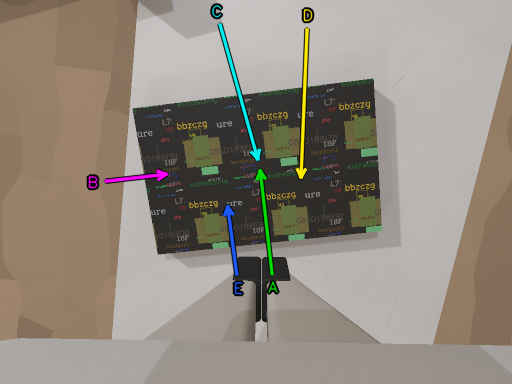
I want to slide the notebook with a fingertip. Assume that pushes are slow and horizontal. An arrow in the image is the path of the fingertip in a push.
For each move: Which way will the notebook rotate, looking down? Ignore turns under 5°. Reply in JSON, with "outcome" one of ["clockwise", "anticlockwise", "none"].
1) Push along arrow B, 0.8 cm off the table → {"outcome": "none"}
